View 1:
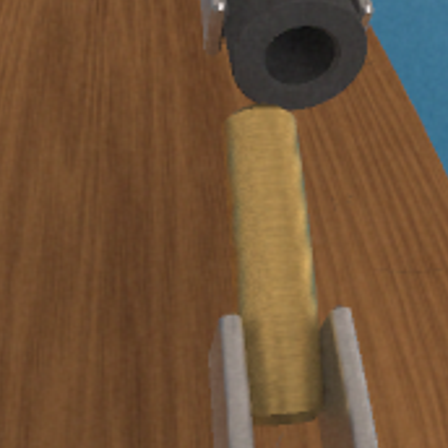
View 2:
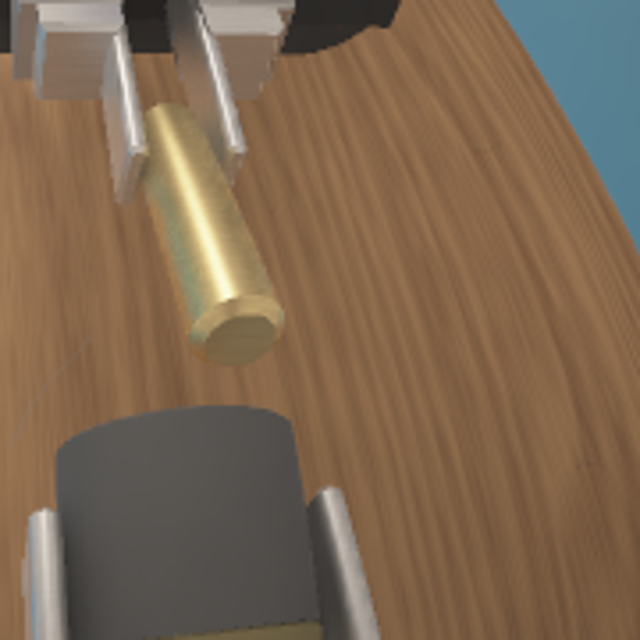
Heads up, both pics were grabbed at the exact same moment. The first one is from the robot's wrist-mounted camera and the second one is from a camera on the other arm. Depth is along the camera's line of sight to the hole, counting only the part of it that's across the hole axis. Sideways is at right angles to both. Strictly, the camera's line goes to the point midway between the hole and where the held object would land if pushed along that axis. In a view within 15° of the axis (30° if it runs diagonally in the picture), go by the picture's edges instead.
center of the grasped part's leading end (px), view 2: (240, 341)
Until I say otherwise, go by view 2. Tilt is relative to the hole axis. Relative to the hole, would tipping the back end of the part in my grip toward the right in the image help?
Yes
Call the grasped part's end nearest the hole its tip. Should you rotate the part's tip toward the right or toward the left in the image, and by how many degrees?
Toward the left, 6°
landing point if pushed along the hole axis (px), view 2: (257, 444)
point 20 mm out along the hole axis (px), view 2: (154, 279)
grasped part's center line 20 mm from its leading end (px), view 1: (270, 241)
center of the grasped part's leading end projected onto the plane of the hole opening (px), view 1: (246, 66)
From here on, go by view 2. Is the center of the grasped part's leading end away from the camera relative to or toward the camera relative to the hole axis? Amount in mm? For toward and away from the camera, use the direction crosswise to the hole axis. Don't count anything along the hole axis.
4.3 mm away
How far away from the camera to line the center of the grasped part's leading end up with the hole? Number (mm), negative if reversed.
-4.3
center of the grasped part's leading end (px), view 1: (257, 116)
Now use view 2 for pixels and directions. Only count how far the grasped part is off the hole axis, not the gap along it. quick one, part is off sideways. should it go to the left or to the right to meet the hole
to the left
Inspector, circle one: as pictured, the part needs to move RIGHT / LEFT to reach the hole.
Left
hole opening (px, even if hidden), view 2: (173, 446)
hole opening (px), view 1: (301, 59)
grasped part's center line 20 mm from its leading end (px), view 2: (202, 232)
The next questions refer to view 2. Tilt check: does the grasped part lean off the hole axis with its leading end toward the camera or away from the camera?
toward
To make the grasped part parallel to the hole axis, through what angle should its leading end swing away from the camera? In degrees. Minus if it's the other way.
+18
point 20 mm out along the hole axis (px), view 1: (329, 143)
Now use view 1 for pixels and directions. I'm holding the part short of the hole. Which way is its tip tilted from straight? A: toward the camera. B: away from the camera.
A
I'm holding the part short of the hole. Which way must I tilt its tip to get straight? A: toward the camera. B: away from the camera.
B
